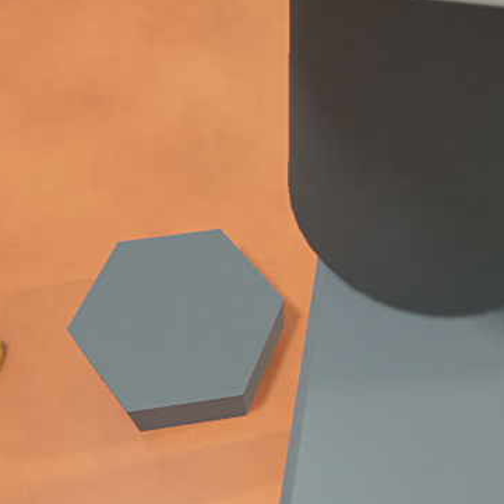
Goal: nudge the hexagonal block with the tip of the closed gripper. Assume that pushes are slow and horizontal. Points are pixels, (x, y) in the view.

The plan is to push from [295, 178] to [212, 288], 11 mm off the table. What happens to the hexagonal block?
It slides along with almost no turn.
